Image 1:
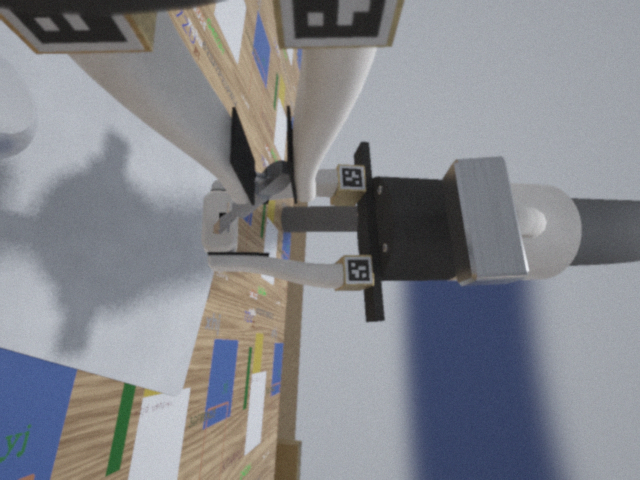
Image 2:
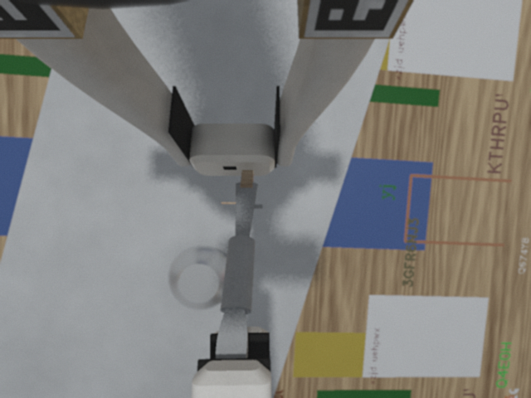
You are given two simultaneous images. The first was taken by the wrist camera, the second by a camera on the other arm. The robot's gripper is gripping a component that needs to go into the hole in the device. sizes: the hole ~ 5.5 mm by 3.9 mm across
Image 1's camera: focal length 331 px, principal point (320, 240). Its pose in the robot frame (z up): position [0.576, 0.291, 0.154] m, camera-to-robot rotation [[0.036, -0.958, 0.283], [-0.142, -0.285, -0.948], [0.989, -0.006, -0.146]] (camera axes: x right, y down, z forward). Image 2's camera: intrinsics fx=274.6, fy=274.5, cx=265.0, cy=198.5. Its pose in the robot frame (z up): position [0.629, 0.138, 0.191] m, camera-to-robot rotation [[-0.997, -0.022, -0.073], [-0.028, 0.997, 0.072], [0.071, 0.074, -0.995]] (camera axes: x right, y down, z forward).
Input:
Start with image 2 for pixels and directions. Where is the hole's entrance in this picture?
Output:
(229, 168)

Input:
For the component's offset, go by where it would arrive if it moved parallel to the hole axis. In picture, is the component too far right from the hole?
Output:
Yes

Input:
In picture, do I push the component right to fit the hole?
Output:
No

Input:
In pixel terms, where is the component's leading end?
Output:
(247, 172)

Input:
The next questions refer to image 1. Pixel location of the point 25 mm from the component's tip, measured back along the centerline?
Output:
(234, 214)

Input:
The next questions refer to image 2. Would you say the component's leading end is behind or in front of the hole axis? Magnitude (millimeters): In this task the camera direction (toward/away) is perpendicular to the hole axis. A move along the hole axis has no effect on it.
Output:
2.1 mm behind

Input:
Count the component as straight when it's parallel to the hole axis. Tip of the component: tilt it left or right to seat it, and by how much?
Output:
Left by 3°

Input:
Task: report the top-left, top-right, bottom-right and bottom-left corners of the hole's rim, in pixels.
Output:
(222, 166), (236, 166), (237, 169), (223, 169)

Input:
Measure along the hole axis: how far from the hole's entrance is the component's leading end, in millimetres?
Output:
0.8 mm

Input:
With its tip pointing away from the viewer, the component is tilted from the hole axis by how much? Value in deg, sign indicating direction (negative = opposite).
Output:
22

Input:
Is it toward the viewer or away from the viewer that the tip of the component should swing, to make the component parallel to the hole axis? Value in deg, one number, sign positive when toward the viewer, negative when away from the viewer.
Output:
22

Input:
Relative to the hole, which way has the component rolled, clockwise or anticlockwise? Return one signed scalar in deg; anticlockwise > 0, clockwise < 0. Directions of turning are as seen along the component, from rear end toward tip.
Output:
0

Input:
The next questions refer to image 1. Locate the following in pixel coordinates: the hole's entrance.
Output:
(222, 217)

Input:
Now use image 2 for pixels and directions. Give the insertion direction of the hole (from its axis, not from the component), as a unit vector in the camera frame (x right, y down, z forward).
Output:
[0.00, -0.96, 0.29]

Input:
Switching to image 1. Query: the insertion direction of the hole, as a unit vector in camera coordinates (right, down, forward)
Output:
[-0.23, 0.27, 0.94]

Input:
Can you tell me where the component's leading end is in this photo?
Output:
(216, 229)

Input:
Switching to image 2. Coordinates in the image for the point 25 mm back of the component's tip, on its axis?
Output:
(243, 221)

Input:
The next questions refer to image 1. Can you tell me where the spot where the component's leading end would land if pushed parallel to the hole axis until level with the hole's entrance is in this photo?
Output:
(216, 229)

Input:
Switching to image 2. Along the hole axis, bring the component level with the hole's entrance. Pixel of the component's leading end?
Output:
(247, 170)

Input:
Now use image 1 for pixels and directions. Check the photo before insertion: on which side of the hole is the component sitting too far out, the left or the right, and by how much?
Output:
The left, 4.3 mm
